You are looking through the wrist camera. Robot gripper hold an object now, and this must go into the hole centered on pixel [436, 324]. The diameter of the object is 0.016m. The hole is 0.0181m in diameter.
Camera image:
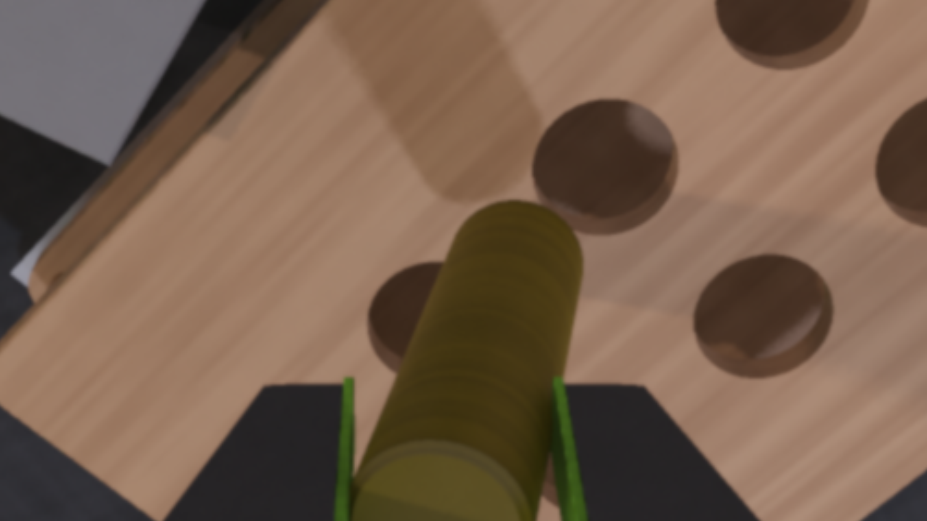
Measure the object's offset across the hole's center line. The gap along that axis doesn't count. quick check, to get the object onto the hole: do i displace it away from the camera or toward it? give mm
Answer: away from the camera, 13.6 mm
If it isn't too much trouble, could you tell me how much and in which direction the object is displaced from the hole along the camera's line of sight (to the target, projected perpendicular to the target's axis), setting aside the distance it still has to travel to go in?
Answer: 13.6 mm toward the camera
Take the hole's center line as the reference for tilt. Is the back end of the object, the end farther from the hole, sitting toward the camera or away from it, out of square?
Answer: Toward the camera
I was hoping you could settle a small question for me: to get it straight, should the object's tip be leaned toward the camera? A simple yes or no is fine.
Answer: Yes
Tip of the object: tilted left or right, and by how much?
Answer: Right by 9°
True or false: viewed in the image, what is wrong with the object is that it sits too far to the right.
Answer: True
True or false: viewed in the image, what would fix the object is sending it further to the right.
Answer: False
